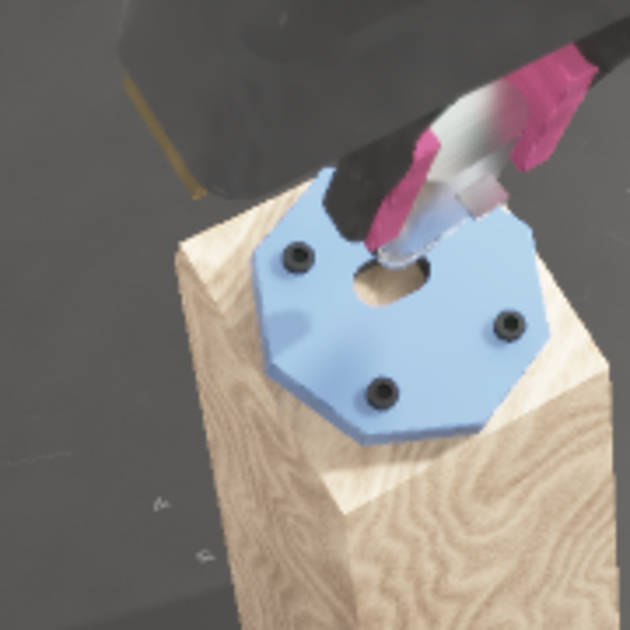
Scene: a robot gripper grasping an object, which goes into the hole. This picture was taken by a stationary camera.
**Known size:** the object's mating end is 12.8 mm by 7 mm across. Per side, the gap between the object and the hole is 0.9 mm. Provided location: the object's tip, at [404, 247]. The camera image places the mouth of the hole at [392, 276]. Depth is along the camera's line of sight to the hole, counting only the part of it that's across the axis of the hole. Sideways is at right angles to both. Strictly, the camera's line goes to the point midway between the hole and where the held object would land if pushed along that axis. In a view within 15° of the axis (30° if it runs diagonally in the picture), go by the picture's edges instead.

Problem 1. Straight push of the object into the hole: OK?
Not yet. Twist the object 6° clockwise, as seen from its rear end. Then push it straight in.
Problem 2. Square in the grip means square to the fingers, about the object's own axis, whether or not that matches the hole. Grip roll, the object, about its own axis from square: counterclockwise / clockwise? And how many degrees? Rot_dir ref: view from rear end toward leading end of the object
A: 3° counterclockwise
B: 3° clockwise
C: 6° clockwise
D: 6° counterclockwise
D
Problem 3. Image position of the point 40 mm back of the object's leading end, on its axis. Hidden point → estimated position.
[454, 148]
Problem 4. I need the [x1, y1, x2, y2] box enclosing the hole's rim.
[352, 245, 430, 307]
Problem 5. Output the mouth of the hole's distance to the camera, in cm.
45.3 cm
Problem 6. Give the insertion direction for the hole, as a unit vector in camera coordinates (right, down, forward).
[-0.28, 0.46, 0.84]
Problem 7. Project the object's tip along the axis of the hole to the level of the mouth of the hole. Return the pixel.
[390, 276]
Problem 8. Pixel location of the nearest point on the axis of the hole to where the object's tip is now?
[406, 247]
